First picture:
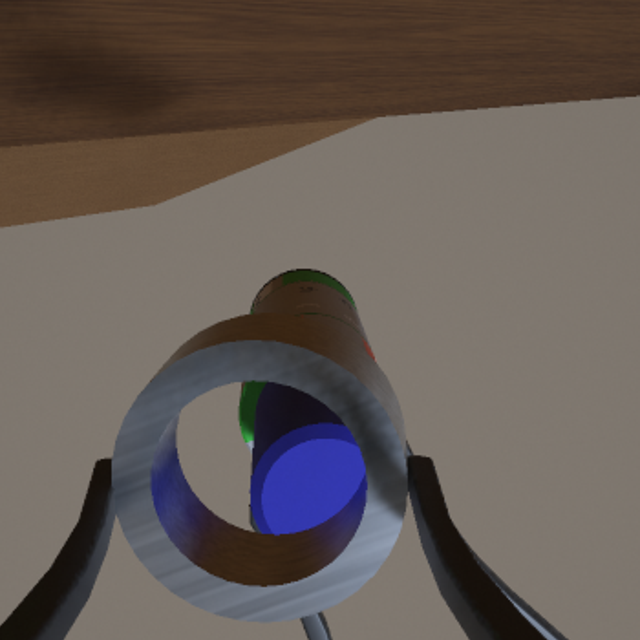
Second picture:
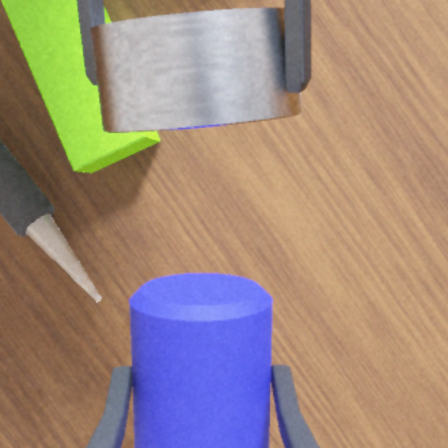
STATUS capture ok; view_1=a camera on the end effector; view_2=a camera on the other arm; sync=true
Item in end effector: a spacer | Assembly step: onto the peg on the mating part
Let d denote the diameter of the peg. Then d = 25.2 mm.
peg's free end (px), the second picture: [201, 288]
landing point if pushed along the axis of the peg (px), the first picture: [273, 396]
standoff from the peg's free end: 26.8 mm
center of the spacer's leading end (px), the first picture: [272, 443]
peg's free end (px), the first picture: [325, 499]
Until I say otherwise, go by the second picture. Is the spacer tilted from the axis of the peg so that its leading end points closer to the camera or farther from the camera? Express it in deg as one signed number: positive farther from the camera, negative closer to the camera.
-2
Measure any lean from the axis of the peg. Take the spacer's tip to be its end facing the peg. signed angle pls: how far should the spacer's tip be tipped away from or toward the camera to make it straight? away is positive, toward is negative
+2°
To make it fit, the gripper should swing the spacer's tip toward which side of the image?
Left
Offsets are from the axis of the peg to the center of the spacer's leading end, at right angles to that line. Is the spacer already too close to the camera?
No
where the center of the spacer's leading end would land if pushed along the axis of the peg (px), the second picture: [203, 261]
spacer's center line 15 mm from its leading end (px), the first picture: [261, 478]
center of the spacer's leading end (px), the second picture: [202, 122]
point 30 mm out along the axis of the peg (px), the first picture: [333, 570]
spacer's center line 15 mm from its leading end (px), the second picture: [194, 38]
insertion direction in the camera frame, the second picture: [0.00, 0.95, 0.32]
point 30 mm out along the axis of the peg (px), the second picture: [199, 112]
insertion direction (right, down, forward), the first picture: [-0.03, -0.28, 0.96]
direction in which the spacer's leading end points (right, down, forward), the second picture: [0.09, 0.95, 0.29]
